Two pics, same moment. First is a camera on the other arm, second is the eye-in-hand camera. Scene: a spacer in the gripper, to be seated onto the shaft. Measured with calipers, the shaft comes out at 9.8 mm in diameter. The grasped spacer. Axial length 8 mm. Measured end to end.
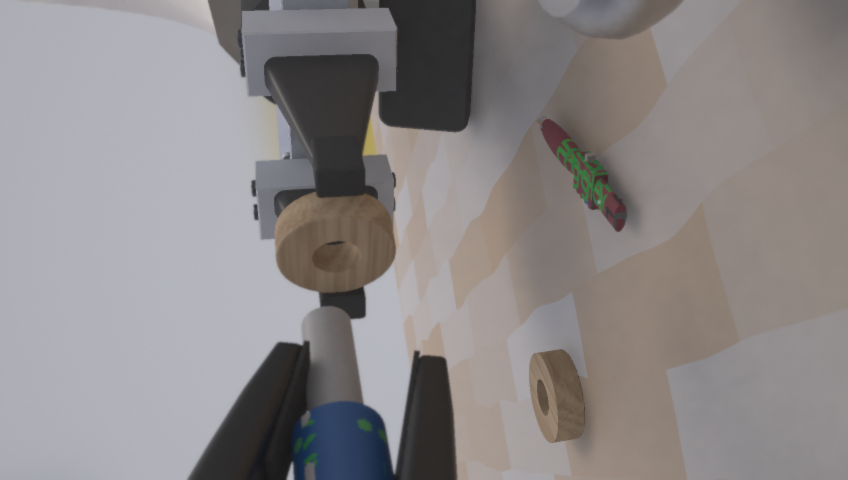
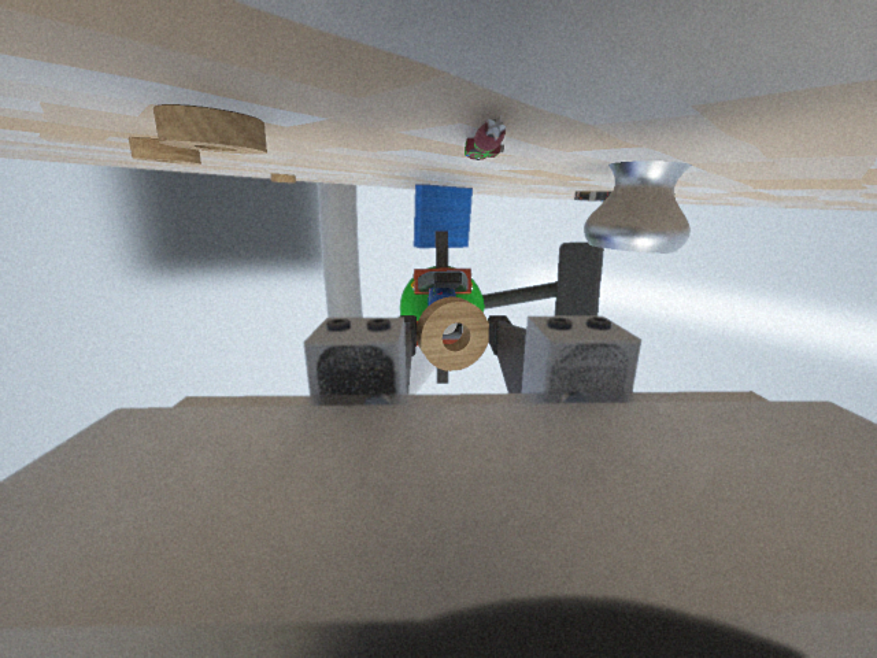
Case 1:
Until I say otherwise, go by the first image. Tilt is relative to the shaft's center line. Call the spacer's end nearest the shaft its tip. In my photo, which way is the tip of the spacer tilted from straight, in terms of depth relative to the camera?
Away from the camera

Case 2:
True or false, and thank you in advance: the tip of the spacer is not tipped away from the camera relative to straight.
False

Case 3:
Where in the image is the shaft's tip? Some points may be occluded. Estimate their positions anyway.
(326, 325)

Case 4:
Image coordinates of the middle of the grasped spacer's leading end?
(336, 257)

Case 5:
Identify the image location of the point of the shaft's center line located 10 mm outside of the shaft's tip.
(322, 294)

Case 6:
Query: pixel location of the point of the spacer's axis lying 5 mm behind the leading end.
(334, 239)

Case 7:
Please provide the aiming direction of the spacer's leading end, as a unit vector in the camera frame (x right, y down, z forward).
[0.15, 0.76, -0.64]

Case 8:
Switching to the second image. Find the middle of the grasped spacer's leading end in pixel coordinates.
(449, 330)

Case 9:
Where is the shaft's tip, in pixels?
(445, 323)

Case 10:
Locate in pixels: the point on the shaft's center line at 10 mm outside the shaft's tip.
(446, 330)

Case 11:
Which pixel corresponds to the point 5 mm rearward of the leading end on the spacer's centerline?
(453, 334)

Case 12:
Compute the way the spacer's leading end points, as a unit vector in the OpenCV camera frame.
[-0.29, -0.28, 0.91]

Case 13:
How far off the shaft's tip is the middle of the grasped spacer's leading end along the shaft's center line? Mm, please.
22 mm

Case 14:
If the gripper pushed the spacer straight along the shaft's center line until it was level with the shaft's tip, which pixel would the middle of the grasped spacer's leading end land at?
(446, 315)

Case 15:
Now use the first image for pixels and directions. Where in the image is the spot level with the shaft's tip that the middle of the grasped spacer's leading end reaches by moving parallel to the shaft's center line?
(346, 322)

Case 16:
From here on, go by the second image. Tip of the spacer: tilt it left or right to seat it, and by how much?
Right by 15.6°
